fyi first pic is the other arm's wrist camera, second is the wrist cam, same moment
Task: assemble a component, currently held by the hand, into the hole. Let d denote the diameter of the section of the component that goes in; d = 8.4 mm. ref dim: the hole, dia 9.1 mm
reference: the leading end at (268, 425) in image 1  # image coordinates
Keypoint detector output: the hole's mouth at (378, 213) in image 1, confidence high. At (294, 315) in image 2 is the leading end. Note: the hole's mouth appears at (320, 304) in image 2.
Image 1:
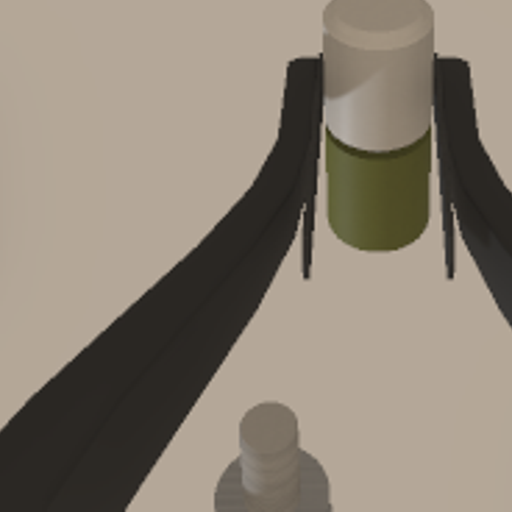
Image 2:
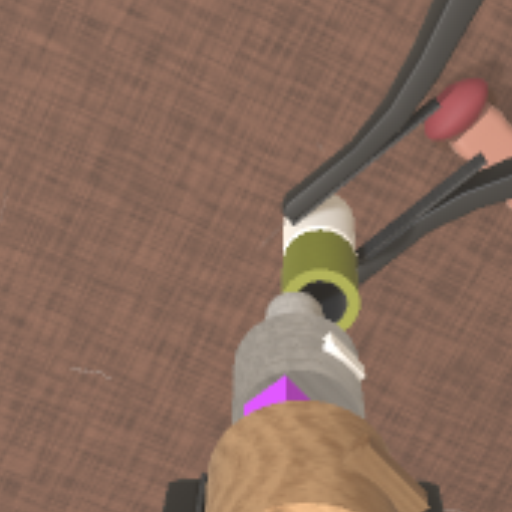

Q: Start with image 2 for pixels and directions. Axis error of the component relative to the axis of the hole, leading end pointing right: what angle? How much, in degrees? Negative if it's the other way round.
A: -1.6
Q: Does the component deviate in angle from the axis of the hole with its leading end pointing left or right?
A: left
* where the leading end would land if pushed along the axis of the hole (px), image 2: (296, 217)
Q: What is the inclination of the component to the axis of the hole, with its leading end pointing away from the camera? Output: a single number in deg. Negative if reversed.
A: 1.3
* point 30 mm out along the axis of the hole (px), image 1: (378, 368)
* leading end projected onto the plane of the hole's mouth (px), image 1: (257, 256)
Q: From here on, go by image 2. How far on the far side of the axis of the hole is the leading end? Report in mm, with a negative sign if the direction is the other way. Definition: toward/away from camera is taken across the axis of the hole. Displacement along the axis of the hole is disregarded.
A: -16.7
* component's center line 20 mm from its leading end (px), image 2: (297, 389)
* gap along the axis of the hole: 32.6 mm
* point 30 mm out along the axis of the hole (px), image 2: (322, 401)
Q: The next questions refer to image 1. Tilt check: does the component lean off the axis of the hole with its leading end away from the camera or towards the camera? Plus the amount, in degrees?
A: 2.1° away
